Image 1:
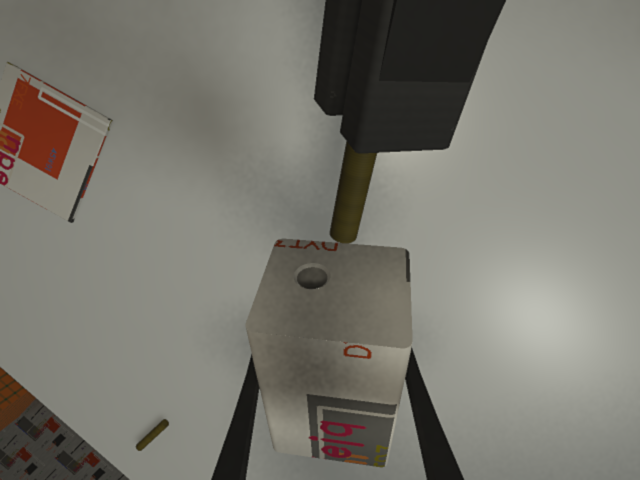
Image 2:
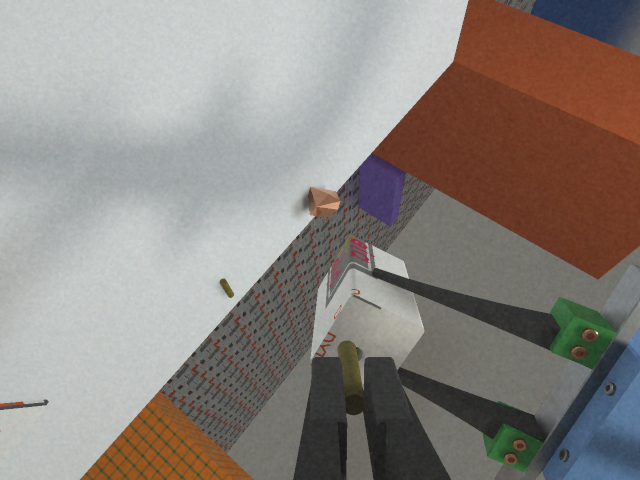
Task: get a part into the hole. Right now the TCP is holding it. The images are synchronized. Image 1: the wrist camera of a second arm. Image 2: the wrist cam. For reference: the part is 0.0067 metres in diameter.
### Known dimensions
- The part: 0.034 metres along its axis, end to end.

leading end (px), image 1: (343, 234)
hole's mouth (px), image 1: (312, 275)
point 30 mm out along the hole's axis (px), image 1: (306, 167)
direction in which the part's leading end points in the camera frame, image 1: [-0.13, 0.76, 0.63]
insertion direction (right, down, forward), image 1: [0.02, 0.77, 0.64]
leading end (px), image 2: (346, 349)
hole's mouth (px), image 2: (352, 355)
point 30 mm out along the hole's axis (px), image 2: (354, 412)
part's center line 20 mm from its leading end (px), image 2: (350, 378)
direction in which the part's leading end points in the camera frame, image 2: [0.00, -0.23, 0.97]
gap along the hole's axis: 8.5 mm
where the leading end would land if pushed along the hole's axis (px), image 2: (346, 335)
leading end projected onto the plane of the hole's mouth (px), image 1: (342, 260)
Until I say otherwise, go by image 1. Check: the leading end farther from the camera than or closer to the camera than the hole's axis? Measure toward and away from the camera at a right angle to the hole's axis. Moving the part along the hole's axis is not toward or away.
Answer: farther
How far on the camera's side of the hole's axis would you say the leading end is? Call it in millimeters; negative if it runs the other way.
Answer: -5.3
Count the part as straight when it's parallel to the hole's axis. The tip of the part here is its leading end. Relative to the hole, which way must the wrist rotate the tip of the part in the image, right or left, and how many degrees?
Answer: Right, 9 degrees
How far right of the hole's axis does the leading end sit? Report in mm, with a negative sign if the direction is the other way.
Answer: 7.7
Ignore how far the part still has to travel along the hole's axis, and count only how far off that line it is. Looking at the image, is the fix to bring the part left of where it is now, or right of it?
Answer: The fix is to bring it left.
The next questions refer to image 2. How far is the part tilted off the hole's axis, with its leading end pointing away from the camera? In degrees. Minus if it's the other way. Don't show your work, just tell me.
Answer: 8
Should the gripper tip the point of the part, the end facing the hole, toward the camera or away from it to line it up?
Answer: Toward the camera
